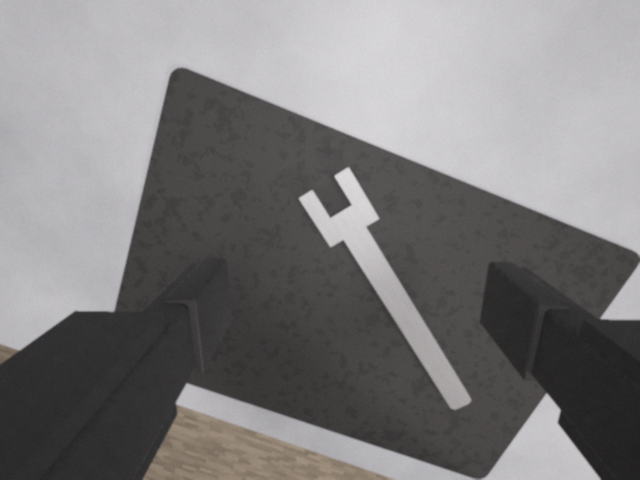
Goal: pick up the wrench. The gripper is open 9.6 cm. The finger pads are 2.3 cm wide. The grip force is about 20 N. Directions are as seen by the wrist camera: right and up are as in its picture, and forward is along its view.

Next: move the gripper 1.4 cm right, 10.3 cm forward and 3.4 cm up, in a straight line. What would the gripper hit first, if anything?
Nothing
